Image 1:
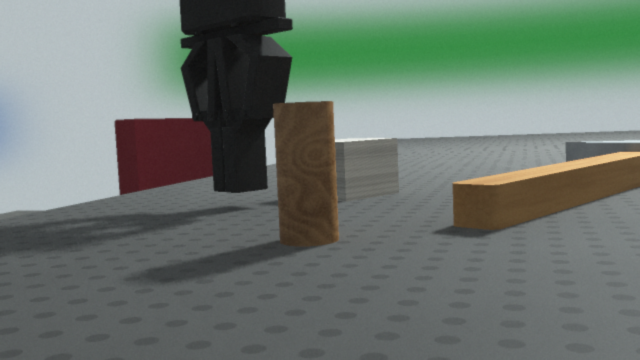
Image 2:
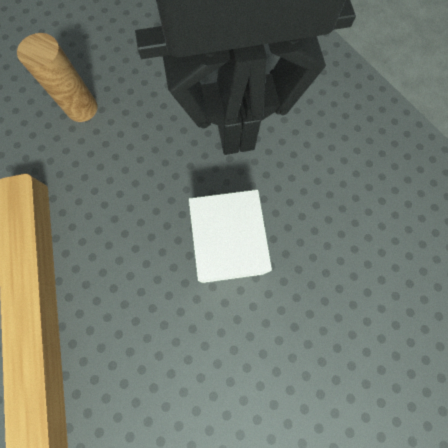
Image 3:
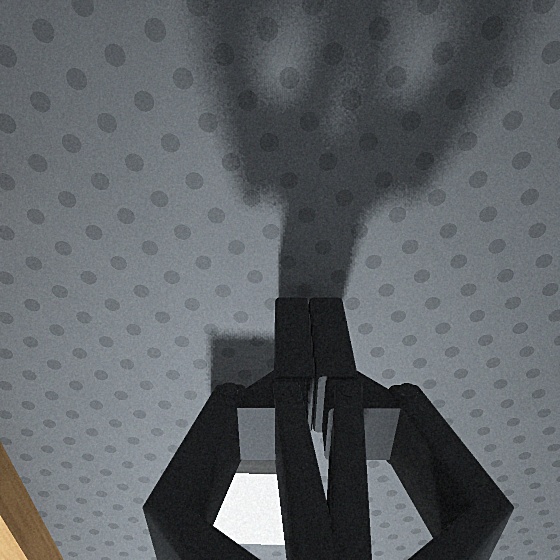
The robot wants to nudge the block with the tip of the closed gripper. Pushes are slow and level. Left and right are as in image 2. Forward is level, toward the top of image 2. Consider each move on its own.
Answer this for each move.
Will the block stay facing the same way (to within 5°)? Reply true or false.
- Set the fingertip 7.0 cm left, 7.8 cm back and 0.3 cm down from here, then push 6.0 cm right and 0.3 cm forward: true
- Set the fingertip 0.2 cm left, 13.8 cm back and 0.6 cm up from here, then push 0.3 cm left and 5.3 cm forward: true
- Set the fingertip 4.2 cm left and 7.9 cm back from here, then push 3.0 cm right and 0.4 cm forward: true
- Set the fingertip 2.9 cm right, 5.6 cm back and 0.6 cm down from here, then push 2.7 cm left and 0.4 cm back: false
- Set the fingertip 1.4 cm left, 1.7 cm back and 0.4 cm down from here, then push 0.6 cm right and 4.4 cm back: true
